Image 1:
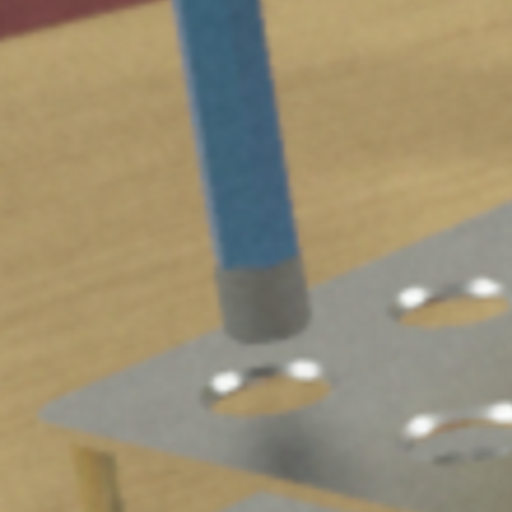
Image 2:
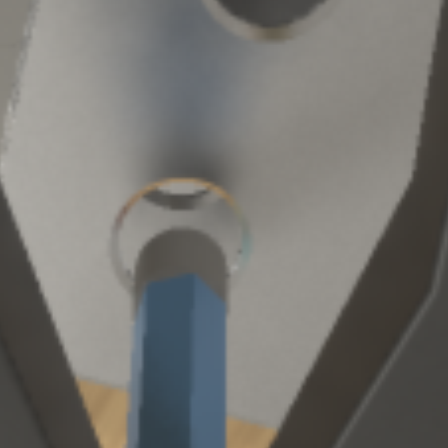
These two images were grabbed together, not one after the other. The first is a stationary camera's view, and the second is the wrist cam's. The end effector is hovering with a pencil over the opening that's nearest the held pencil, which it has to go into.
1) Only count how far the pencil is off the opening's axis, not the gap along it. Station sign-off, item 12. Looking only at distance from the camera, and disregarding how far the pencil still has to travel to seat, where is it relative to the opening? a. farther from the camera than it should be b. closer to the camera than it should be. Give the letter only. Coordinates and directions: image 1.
a

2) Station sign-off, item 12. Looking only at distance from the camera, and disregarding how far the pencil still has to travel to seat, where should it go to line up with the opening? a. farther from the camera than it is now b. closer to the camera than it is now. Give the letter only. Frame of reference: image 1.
b

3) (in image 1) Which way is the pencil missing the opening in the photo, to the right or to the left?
It's missing it to the right.
